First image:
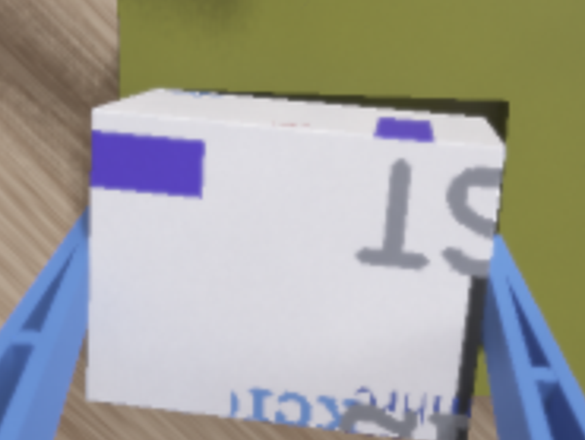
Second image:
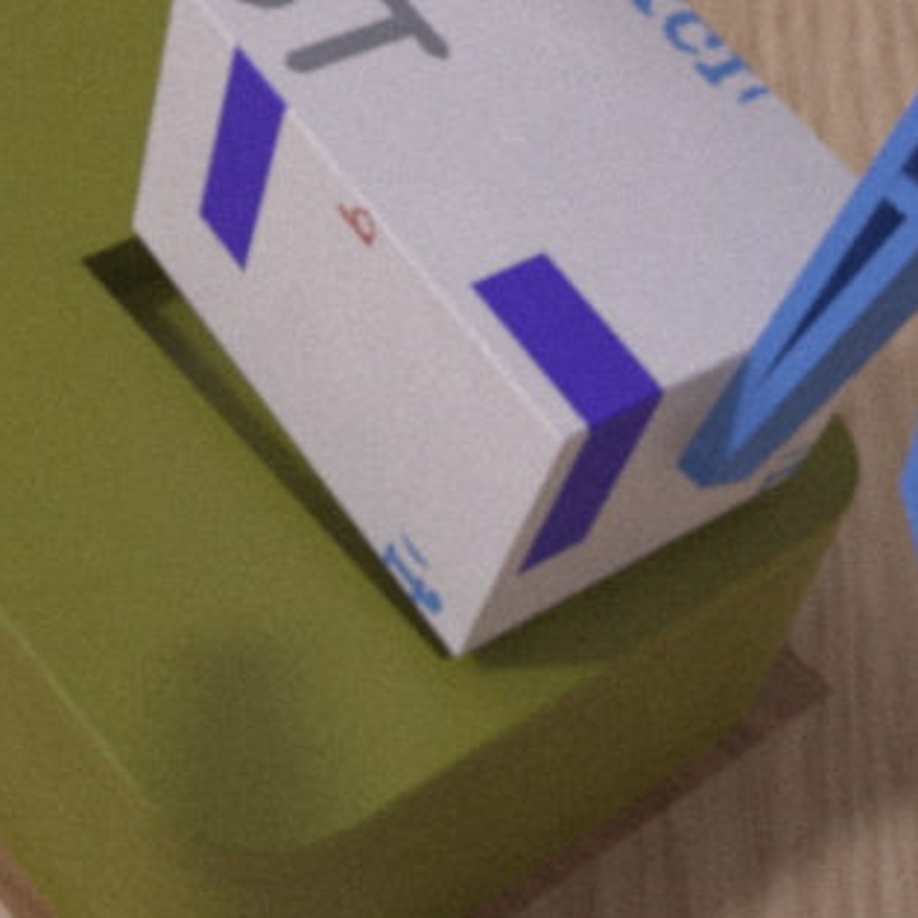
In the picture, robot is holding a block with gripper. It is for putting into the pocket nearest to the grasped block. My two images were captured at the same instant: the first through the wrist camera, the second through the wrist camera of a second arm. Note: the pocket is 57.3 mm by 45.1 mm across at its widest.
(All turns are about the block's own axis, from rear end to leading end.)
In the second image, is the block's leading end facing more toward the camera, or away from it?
Away
